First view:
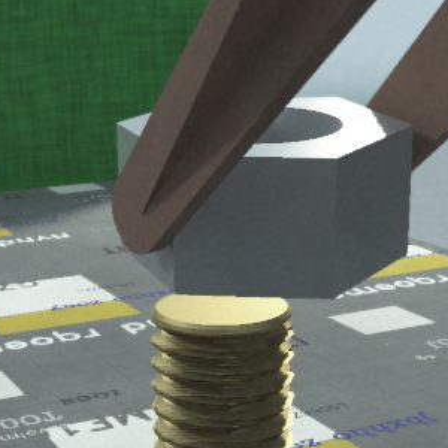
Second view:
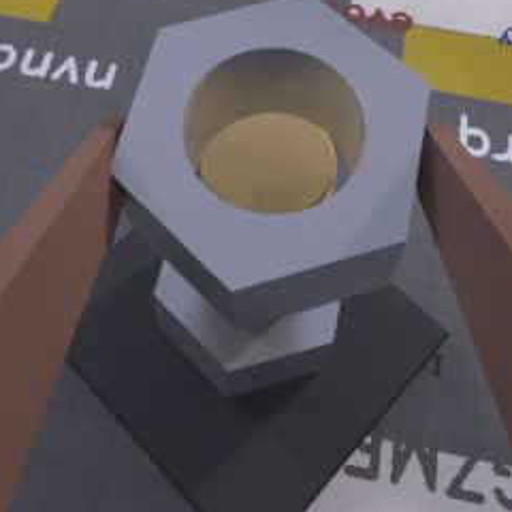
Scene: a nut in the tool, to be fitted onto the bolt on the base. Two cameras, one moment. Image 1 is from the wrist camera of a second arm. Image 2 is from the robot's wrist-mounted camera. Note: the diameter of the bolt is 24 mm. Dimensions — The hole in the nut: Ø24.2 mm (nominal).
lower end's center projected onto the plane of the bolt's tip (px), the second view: (268, 215)
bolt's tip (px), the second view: (269, 157)
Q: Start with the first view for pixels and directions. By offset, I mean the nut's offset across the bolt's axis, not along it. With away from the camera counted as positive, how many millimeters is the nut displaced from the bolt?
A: -8.4 mm
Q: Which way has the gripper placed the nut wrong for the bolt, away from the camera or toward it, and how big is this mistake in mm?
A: Toward the camera, 8.4 mm.
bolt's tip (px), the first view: (221, 305)
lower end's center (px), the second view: (273, 184)
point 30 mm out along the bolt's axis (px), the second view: (282, 56)
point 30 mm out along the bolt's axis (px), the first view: (219, 124)
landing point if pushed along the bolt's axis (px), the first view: (262, 320)
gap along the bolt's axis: 11.1 mm
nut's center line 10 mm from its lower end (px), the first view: (261, 190)
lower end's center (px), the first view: (261, 251)
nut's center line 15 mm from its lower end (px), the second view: (273, 143)
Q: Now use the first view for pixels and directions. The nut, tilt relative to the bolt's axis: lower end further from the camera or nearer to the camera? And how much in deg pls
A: 6° further
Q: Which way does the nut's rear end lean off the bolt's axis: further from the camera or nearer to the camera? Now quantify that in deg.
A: 6° nearer
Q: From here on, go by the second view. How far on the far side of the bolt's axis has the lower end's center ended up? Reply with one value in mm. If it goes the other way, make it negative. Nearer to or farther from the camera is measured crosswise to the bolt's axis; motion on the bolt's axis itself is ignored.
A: -10.5
